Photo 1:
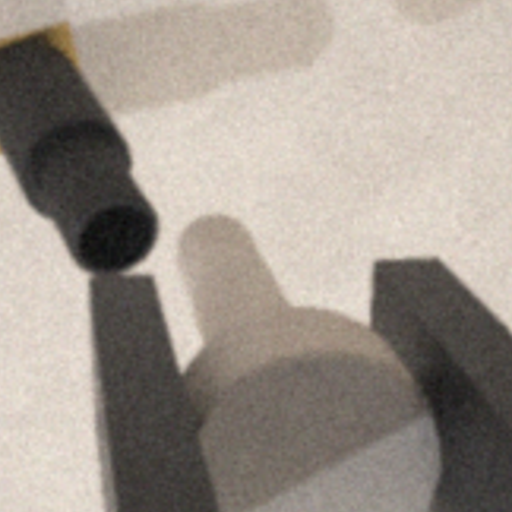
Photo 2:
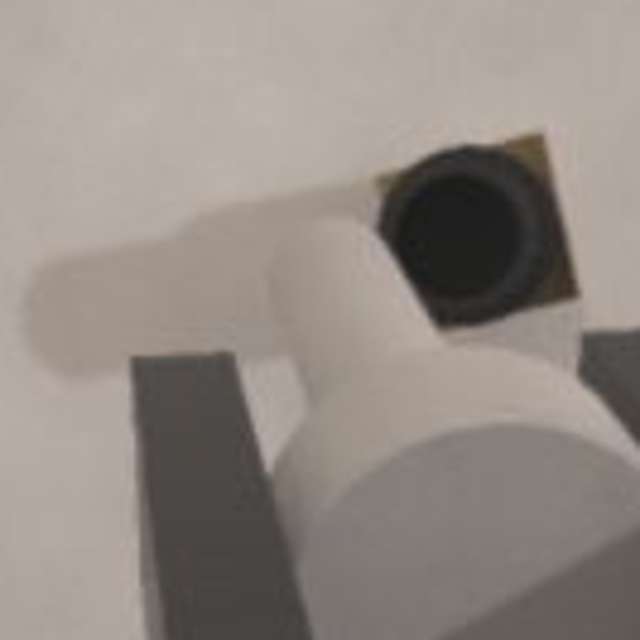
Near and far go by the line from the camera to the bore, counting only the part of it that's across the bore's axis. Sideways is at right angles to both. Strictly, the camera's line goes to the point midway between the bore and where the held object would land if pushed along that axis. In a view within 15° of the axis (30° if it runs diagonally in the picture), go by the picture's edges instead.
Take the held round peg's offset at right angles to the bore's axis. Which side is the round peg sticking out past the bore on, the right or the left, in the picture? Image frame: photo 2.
left

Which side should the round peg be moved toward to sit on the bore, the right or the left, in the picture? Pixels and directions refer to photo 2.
right

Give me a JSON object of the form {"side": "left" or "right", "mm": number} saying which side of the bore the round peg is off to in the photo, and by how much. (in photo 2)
{"side": "left", "mm": 9.5}

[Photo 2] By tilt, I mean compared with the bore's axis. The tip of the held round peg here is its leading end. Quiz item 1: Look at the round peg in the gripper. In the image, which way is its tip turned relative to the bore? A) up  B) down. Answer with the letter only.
A

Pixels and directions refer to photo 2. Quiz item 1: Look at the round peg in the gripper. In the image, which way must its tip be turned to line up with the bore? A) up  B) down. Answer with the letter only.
B

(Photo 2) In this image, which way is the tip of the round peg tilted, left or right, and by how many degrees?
Left, 14 degrees

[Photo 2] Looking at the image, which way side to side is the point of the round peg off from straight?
Left

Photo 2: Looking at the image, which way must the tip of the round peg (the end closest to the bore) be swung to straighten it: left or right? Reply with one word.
right

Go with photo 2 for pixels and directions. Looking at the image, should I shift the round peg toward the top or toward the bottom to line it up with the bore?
Shift it toward the top of the image.

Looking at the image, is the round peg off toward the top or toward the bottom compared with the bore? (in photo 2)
It's off toward the bottom of the image.
